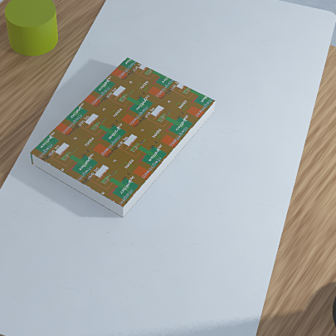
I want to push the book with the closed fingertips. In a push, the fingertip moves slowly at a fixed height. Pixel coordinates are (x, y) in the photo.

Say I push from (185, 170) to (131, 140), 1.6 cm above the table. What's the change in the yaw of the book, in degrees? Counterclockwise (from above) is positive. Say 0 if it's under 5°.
-8
